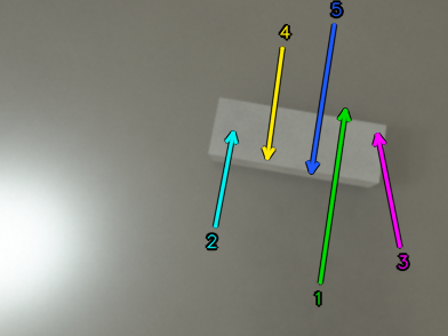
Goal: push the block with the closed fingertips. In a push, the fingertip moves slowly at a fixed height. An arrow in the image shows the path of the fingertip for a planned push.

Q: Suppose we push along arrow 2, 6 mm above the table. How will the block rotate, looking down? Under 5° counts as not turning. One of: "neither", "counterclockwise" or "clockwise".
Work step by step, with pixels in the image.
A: The push goes from [215, 226] to [233, 132].
In the image, it goes mostly up.
The center of mass is at [296, 143].
The push's line passes left of the center of mass.
Pushing up, left of the center of mass, turns it clockwise.
Answer: clockwise
